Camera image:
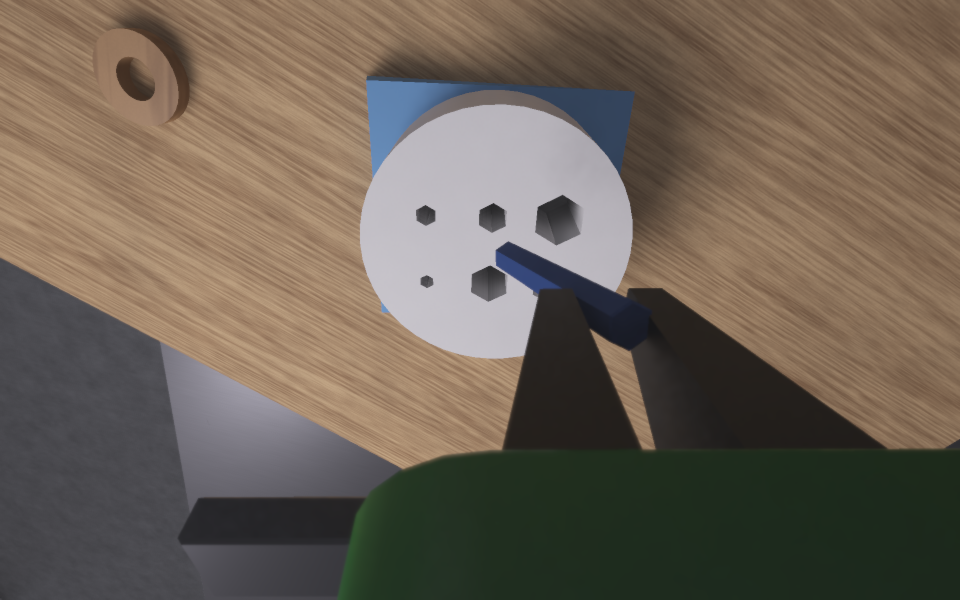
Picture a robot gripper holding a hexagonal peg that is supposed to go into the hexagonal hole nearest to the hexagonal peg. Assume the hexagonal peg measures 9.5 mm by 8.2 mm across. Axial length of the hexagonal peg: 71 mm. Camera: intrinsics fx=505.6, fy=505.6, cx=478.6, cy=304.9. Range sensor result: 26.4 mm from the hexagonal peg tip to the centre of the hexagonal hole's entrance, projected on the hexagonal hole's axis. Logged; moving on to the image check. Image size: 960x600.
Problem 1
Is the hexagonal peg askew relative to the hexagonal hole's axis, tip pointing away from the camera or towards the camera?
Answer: Away
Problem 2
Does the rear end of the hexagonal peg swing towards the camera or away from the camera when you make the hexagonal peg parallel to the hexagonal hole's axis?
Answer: Away
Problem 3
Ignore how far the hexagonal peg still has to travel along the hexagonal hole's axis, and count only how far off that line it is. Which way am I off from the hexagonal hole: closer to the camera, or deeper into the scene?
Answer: Deeper into the scene.
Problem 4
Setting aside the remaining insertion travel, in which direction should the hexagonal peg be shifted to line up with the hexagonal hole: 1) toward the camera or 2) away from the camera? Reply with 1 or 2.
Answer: 1
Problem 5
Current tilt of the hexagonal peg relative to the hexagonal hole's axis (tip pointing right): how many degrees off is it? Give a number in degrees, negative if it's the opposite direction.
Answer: -16.1
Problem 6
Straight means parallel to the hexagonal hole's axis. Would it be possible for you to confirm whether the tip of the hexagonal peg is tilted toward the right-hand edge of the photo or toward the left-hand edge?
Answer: It is tilted toward the left-hand edge.
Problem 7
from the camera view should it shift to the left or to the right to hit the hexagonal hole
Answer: to the left
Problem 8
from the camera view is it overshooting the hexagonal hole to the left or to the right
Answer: to the right
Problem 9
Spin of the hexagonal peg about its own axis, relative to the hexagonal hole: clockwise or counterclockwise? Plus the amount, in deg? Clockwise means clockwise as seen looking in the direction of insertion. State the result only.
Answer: Counterclockwise, 2.9 degrees
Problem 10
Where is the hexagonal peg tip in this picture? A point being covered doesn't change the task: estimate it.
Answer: (508, 256)
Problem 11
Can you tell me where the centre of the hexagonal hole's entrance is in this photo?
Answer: (492, 218)
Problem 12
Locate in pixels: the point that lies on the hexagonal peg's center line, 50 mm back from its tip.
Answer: (580, 297)
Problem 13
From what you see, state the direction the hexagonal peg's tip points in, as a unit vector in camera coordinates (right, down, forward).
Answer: [-0.25, -0.26, 0.93]
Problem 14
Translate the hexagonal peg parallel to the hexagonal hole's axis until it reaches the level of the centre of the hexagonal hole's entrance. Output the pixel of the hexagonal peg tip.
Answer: (504, 225)
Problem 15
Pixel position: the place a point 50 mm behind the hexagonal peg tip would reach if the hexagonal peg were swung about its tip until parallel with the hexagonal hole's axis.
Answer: (517, 351)
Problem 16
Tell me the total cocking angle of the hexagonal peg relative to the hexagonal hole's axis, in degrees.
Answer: 20.5 degrees
